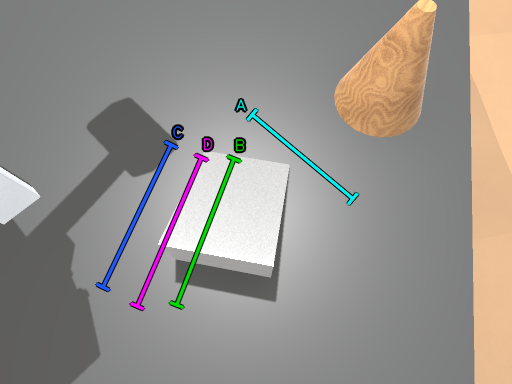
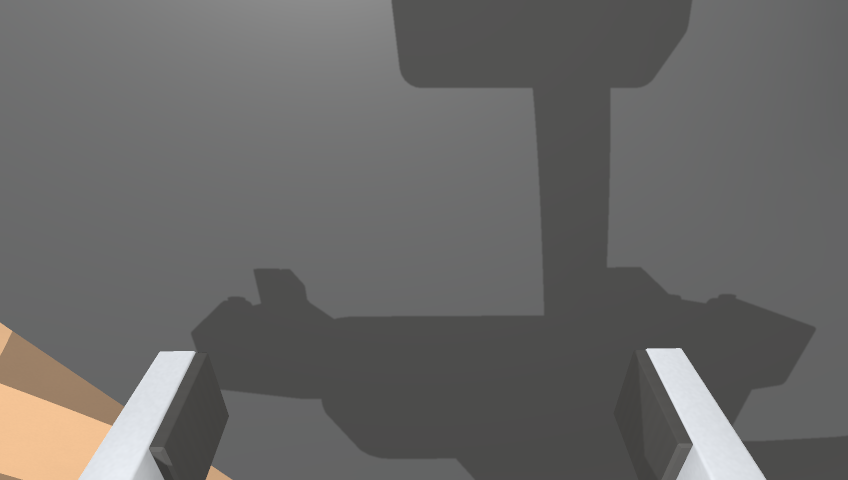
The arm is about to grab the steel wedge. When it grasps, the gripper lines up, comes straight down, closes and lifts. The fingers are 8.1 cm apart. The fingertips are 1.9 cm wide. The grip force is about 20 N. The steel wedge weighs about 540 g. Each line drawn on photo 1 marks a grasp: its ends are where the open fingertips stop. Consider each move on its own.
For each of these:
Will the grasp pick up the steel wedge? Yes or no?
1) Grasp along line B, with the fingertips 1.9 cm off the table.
No
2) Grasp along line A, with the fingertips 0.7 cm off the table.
No
